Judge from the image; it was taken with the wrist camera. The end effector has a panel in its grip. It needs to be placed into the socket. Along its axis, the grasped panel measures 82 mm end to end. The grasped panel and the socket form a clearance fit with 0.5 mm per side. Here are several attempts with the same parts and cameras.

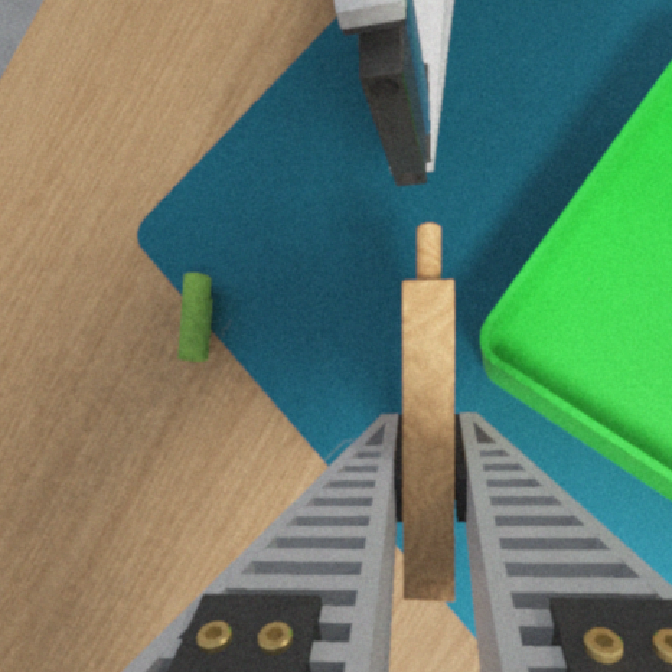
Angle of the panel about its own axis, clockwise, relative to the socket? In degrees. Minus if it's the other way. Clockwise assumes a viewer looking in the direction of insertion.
5
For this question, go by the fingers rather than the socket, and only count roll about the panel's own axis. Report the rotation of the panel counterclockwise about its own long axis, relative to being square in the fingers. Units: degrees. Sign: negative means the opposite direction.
1
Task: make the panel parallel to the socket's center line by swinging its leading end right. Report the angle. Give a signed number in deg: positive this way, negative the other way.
-1
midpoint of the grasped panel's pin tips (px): (429, 254)
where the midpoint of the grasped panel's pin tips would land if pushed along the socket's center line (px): (427, 159)
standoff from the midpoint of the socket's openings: 26 mm

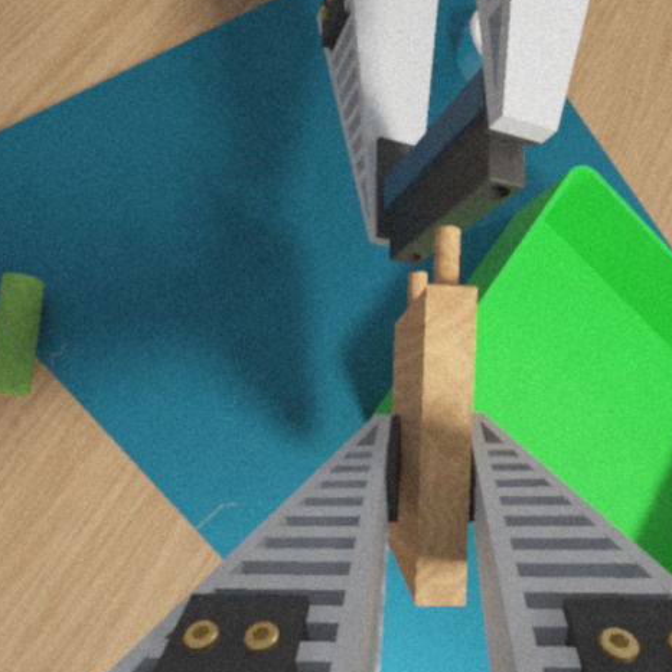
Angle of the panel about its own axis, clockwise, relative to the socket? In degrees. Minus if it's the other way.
-18
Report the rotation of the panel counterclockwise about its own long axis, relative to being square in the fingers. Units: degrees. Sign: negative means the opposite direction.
-10
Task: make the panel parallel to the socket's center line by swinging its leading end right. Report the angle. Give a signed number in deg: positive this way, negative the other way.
-2
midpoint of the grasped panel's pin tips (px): (430, 253)
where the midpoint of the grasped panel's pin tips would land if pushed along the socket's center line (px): (430, 241)
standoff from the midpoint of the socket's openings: 3 mm

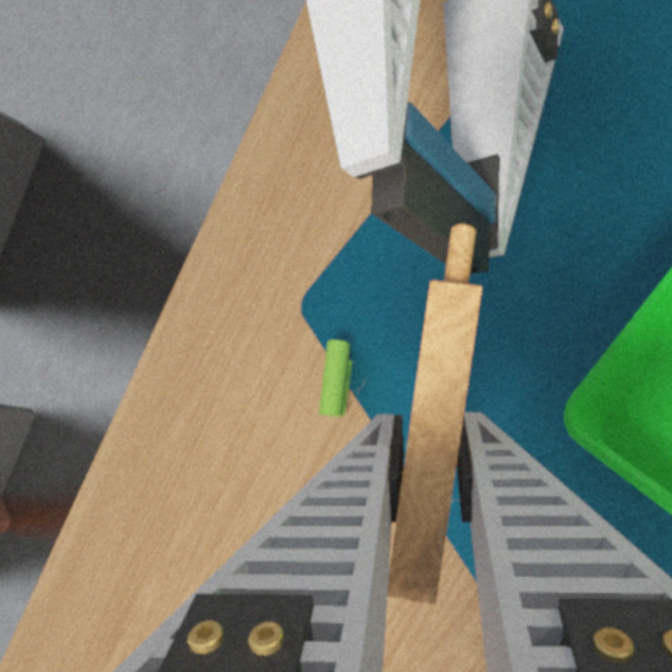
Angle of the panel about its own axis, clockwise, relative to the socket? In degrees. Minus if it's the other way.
29
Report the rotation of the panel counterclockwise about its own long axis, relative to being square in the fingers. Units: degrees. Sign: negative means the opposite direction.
1
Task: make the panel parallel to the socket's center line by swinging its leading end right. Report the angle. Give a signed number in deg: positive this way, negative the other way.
-6
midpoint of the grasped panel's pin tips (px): (459, 254)
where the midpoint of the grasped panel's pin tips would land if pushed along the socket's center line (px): (460, 241)
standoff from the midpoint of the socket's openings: 4 mm
